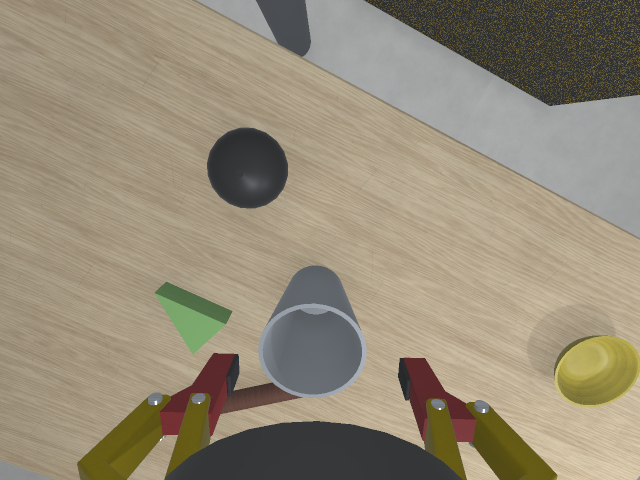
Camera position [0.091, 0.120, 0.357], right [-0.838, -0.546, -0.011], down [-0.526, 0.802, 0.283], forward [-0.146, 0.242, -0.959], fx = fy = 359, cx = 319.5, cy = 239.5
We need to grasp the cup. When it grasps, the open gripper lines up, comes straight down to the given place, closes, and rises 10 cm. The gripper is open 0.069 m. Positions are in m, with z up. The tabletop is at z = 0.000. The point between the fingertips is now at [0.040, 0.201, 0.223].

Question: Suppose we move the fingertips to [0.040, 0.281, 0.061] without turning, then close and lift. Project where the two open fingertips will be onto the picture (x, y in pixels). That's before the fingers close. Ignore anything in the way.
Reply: [236, 317] and [311, 319]

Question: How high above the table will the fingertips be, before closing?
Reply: 0.061 m

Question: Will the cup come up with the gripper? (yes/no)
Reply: yes

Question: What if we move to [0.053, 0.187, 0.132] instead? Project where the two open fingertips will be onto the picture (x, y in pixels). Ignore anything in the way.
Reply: [264, 254] and [368, 257]

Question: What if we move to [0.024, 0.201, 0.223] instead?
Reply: [270, 380] and [427, 384]

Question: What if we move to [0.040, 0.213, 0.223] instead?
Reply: [226, 382] and [382, 385]

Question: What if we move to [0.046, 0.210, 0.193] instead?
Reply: [233, 333] and [367, 336]

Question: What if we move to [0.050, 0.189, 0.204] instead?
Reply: [243, 310] and [390, 313]

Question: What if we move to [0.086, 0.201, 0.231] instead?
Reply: [133, 320] and [308, 325]

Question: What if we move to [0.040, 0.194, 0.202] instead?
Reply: [256, 325] and [398, 328]

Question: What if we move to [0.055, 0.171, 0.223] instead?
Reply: [244, 293] and [413, 297]
